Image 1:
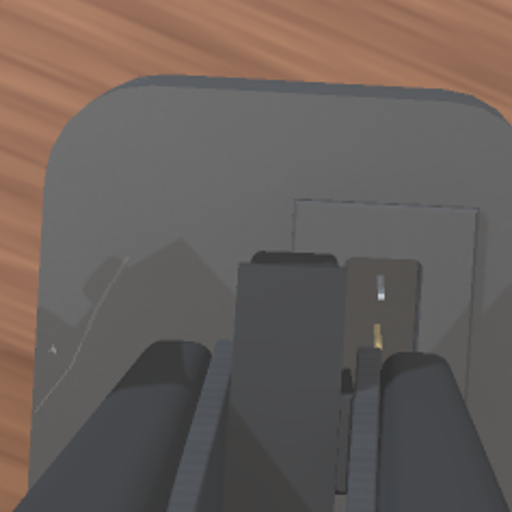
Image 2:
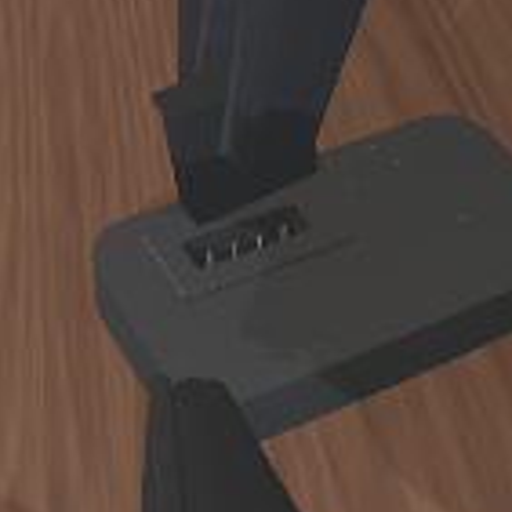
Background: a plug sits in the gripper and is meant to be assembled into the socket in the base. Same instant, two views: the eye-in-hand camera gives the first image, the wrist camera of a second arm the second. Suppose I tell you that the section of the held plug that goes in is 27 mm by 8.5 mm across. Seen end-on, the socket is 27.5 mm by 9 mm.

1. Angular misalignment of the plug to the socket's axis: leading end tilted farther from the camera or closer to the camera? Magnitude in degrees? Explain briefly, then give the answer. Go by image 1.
Leading end at (287, 389)
20 mm back along its center line: (284, 425)
If it were straight, that would be at (277, 457)
The difference has a component of 30.8 px closer to the camera
At about 11.42 px/mm, that's 30.8 / 11.42 = 2.7 mm
Its back end leans asin(2.7 / 20) = 8° that way, so its leading end points farther from the camera
Answer: 8 degrees farther
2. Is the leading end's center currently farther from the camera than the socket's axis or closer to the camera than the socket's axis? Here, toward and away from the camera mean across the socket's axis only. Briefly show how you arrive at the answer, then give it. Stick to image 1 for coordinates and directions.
Image 1: leading end at (287, 389), socket at (376, 377)
Image 2: leading end at (249, 187), socket at (247, 235)
Let g be the gap along the axis, d the offset away from image 1's camera, and s the offset to the right in image 1
s ≈ -9.5 mm
In image 1 it looks 0.6 mm out along the axis: 0.28 g + 0.96 d + 0.09 s = 0.6
In image 2 it looks 9.3 mm out along the axis: 0.74 g + 0.34 d + 0.59 s = 9.3
Solving: g = 22.5 mm, d = -5.0 mm
Answer: closer
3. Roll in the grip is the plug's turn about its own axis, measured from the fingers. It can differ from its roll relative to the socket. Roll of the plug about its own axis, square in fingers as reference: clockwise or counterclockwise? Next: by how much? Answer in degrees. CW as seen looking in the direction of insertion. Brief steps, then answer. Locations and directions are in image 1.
Across its leading end, its midline runs from (244, 387) to (330, 390)
Square in the fingers, that would run from (244, 387) to (330, 390)
So it's rolled about 0°
Answer: 0 degrees
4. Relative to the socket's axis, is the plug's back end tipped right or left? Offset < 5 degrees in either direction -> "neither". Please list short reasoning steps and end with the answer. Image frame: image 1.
Leading end at (287, 389)
20 mm back along its center line: (284, 425)
If it were straight, that would be at (277, 457)
The difference has a component of 5.4 px right
At about 11.6 px/mm, that's 5.4 / 11.6 = 0.5 mm
Its back end leans asin(0.5 / 20) = 1° that way, so its leading end points left
Answer: neither
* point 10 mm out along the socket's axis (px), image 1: (378, 403)
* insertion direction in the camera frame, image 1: [-0.07, -0.04, 1.00]
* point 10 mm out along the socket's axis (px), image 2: (247, 199)
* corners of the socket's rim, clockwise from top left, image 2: (179, 243), (293, 203), (314, 227), (198, 269)
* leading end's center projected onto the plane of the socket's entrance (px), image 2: (248, 270)
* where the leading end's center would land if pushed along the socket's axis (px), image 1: (296, 331)
